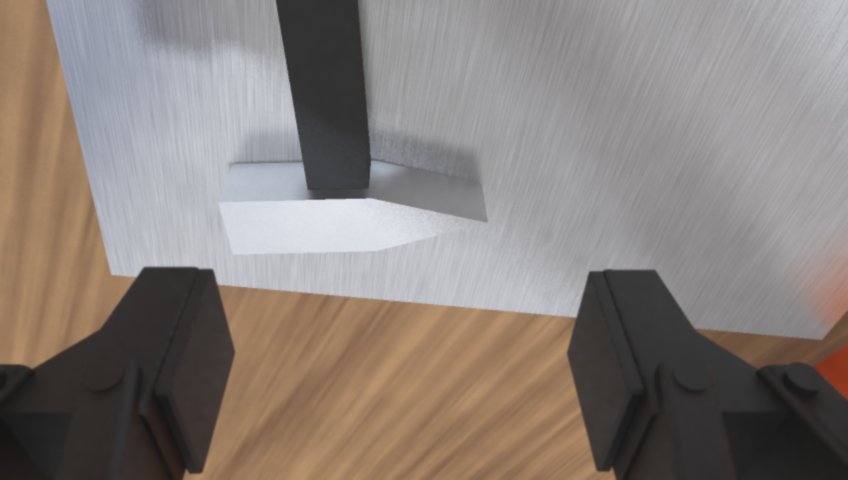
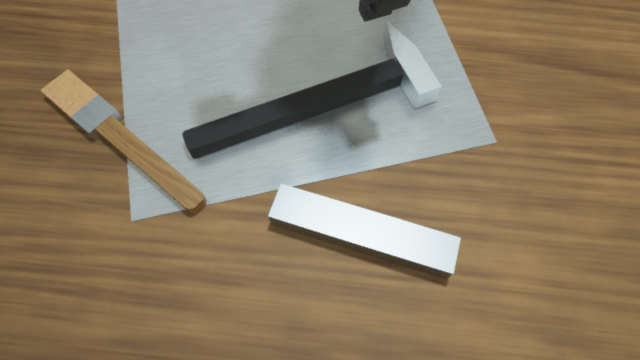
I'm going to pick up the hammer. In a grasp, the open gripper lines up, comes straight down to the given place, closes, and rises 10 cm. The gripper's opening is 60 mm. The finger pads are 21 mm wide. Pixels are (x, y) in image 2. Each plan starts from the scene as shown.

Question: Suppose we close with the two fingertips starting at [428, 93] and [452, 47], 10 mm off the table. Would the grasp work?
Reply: No.

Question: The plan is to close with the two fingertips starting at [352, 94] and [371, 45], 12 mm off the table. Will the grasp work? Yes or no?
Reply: No

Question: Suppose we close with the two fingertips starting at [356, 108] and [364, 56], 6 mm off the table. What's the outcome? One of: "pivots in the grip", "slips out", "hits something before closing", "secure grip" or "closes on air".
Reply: secure grip

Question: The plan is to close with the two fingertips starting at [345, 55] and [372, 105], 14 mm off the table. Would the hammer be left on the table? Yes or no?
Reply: No

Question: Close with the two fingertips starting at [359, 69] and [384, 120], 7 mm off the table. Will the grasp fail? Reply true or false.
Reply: false

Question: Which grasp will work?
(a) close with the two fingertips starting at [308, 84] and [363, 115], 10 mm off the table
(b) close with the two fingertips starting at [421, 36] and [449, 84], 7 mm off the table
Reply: (a)

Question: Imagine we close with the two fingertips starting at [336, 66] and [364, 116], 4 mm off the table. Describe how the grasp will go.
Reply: It's held firmly, and lifts cleanly.

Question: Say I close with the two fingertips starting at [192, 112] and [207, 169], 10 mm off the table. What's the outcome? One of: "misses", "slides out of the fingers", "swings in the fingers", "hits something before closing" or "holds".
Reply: swings in the fingers
